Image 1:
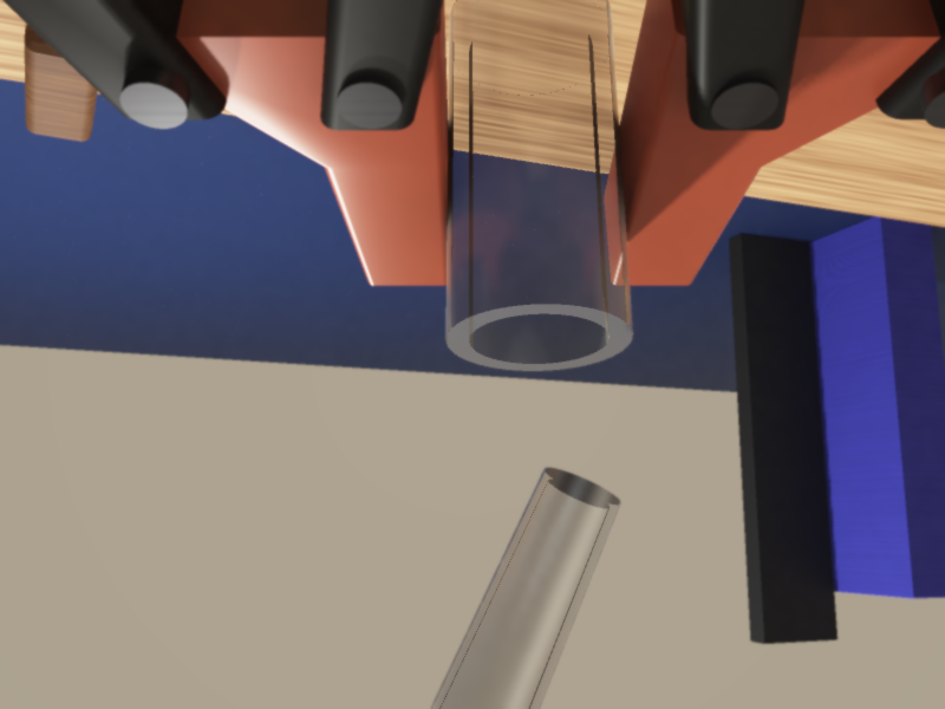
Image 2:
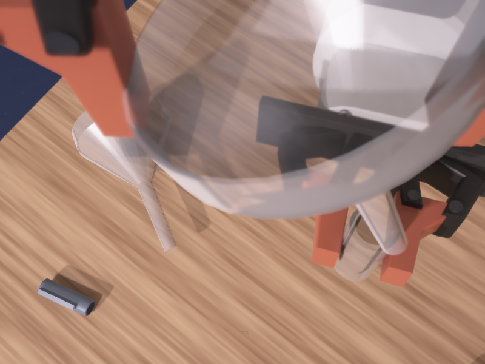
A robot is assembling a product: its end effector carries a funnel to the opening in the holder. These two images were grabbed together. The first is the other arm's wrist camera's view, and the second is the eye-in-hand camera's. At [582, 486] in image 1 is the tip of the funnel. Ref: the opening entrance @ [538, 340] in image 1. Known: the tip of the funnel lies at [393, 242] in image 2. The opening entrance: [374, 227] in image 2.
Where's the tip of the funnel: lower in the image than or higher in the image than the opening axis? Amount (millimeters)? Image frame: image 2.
lower, 10 mm
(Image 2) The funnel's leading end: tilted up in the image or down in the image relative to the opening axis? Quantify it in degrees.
down, 4 deg
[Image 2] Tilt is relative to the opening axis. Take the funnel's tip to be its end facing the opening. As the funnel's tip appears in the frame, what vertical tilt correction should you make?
Tip tilted up
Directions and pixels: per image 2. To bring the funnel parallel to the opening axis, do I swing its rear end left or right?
right
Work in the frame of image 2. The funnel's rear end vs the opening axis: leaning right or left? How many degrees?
left, 25 deg
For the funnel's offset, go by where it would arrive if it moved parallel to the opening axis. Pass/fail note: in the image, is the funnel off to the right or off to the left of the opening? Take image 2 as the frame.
Off to the right
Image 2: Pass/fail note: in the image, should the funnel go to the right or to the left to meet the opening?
To the left
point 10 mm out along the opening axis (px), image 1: [542, 452]
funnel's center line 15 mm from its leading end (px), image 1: [515, 640]
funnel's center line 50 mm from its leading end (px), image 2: [350, 151]
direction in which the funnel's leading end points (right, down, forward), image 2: [0.43, 0.49, 0.76]
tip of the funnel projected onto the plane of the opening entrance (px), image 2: [384, 255]
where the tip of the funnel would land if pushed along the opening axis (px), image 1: [577, 372]
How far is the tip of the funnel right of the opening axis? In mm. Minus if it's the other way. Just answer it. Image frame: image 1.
+3
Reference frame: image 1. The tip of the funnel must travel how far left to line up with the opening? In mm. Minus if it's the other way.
+3
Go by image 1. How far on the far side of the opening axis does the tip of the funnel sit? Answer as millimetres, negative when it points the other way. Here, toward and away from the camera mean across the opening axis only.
+9
